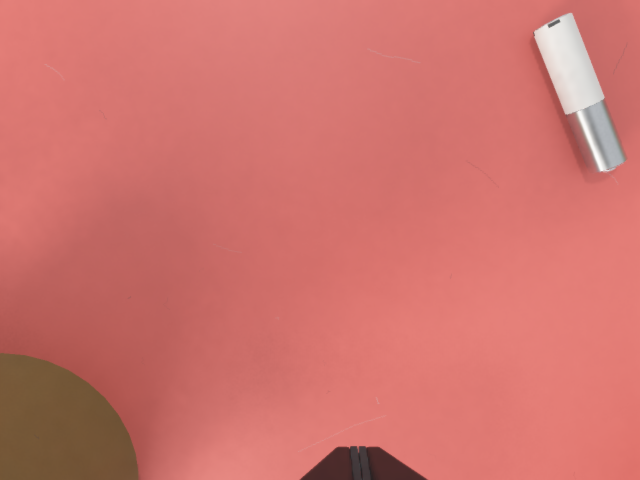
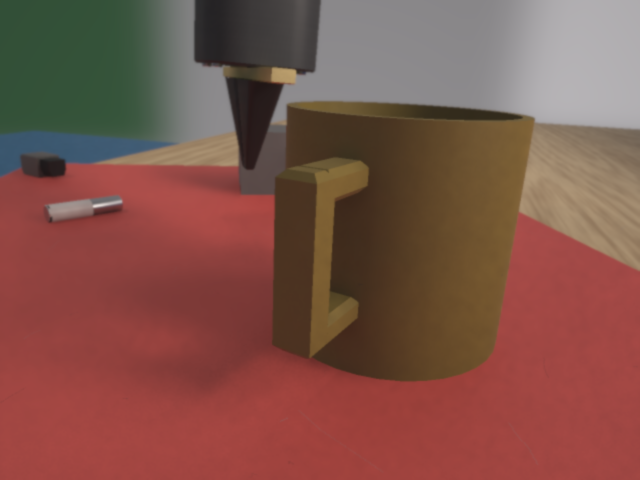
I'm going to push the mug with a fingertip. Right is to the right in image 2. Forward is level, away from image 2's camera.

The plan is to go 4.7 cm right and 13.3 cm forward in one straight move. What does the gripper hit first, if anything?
The block
